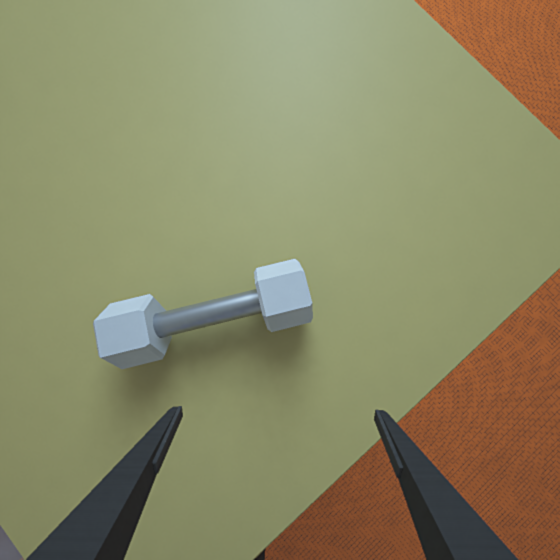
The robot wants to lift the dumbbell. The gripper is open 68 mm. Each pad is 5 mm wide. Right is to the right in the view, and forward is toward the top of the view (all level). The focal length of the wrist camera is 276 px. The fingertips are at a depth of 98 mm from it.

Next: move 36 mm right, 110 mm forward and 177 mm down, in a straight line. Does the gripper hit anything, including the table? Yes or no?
No
